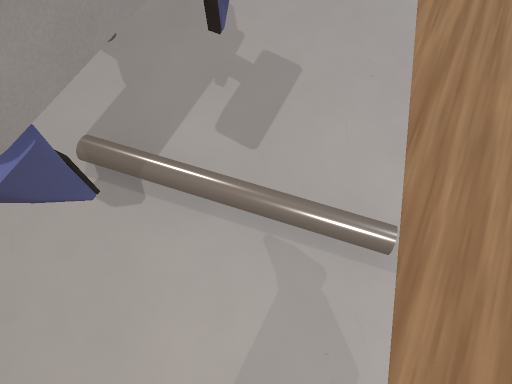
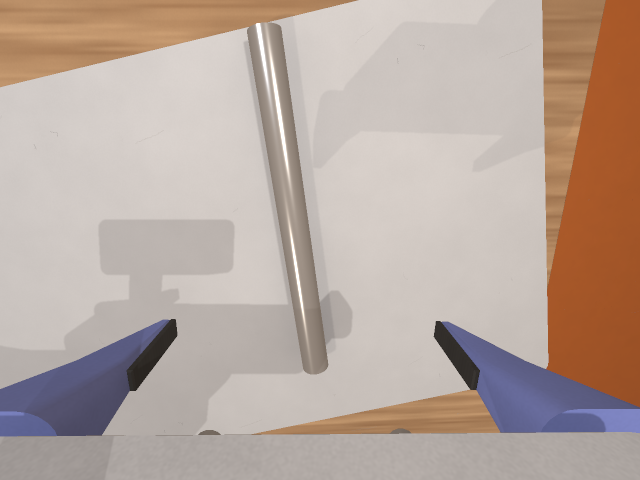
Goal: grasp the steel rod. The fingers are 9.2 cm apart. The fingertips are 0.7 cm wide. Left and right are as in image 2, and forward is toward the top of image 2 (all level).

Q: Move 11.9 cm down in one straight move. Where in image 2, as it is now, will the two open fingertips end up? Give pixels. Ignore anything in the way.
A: (246, 239) and (370, 241)

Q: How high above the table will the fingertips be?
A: -2.0 cm

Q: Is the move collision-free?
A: No
